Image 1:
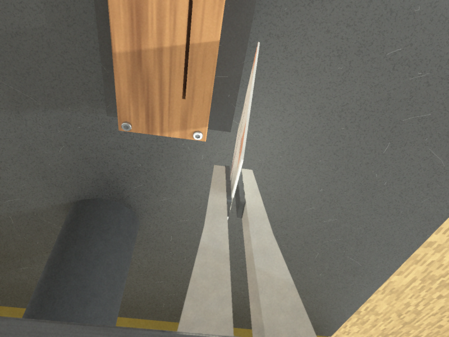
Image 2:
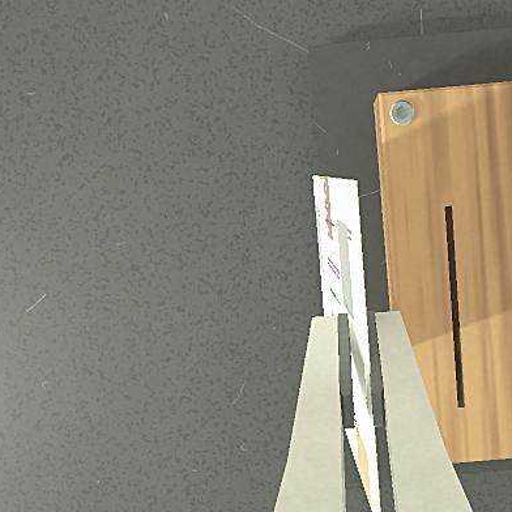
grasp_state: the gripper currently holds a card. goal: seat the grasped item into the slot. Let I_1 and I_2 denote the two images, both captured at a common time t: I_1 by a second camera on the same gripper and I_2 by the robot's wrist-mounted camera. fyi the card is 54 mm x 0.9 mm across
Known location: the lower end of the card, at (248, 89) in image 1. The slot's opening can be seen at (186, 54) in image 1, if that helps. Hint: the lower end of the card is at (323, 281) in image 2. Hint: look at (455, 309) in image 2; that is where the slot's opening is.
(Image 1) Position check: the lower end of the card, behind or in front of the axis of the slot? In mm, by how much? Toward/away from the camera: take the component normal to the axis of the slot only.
behind, 13.2 mm

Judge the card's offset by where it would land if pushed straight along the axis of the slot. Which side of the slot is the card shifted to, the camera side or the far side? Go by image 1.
The far side, 13.2 mm.

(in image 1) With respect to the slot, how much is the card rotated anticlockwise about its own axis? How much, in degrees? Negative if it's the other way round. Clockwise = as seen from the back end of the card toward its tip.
-0.8

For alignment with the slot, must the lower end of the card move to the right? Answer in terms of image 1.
no

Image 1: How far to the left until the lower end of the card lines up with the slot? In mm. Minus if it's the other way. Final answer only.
+33.6

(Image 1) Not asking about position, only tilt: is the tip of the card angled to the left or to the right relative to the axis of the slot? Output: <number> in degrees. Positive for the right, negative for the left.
+6.0

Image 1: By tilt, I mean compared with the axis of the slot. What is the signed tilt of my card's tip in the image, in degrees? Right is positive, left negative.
6.0°

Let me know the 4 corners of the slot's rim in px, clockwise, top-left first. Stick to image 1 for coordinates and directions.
(188, 0), (192, 1), (185, 98), (182, 98)

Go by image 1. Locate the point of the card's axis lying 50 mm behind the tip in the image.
(238, 149)

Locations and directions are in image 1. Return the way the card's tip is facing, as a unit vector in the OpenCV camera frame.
[0.12, -0.68, 0.72]

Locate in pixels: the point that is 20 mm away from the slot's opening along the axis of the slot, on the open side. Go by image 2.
(466, 323)

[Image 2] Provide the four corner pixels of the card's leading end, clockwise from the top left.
(313, 181), (316, 181), (332, 377), (329, 378)

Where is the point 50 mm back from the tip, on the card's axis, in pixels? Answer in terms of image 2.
(343, 316)

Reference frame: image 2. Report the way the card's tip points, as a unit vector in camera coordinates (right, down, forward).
[-0.11, -0.17, 0.98]

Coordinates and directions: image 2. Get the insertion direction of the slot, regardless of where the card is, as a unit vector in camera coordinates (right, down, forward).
[0.00, -0.18, 0.98]

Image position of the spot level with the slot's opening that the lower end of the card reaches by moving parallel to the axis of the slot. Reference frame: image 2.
(323, 278)

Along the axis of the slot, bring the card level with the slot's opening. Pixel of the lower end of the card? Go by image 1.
(247, 83)
